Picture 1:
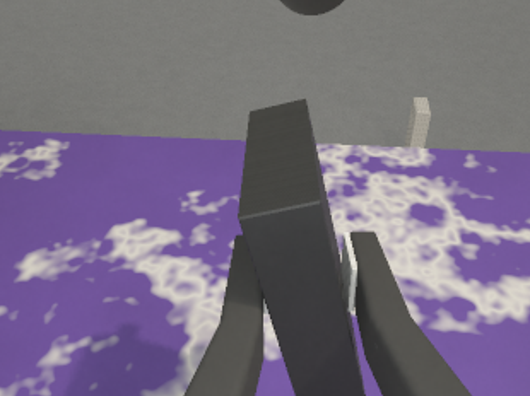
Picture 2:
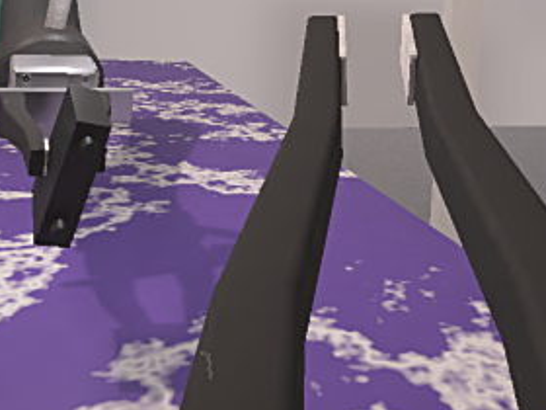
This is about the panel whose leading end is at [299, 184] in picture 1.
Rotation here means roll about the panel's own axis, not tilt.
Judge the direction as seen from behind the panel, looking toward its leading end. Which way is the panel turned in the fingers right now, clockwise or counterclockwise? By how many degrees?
Counterclockwise, 12°
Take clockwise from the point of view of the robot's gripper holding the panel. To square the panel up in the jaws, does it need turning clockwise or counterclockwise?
Clockwise
